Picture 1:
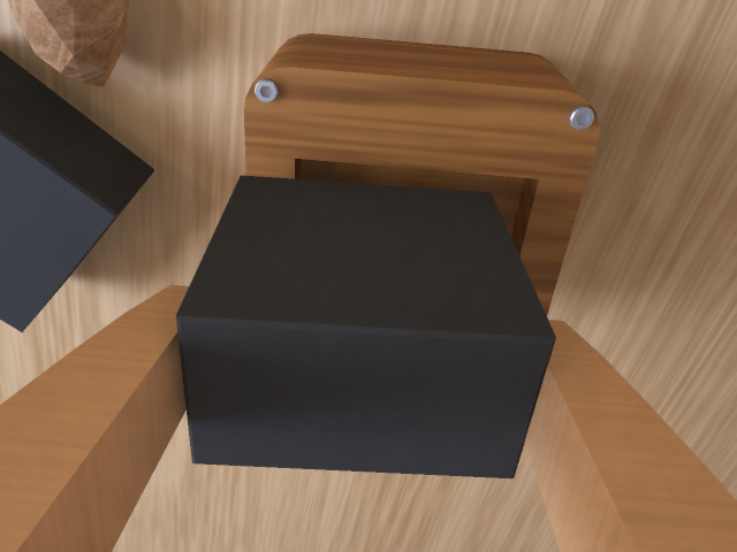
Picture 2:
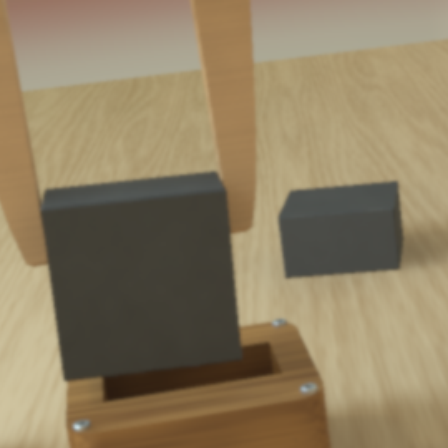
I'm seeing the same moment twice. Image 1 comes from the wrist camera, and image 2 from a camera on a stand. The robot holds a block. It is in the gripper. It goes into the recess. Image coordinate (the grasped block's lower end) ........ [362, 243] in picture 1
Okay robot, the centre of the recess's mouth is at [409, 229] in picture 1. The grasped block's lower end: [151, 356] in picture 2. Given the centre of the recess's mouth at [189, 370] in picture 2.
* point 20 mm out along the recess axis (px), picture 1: [411, 270]
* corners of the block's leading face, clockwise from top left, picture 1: [244, 177], [486, 194], [465, 302], [248, 288]
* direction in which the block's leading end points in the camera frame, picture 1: [-0.01, -0.53, 0.85]
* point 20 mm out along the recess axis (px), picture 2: [181, 315]
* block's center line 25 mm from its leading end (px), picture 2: [143, 284]
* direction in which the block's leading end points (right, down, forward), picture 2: [0.08, 0.96, 0.27]
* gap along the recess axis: 7.7 mm
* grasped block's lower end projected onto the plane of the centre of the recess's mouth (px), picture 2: [155, 377]
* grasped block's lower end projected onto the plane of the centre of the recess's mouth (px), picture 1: [363, 229]
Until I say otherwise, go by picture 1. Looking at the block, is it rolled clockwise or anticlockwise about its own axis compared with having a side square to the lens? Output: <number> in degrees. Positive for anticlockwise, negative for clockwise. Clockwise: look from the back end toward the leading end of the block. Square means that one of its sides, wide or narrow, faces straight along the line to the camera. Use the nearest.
-4
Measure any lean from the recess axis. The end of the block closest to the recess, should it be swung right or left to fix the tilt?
It should be swung right.
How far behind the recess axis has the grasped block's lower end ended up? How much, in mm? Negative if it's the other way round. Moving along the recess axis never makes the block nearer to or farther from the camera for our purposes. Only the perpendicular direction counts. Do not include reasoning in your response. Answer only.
0.1
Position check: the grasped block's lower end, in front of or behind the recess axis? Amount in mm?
0.1 mm behind
